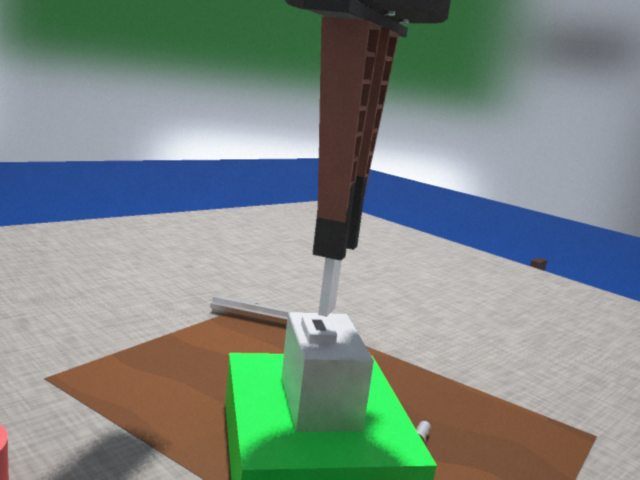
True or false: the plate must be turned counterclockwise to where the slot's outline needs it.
True

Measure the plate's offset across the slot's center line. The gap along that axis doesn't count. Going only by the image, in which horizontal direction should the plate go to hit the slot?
Leftward

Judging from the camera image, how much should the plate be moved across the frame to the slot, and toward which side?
3 mm toward the left

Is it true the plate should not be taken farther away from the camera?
No

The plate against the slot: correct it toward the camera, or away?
away
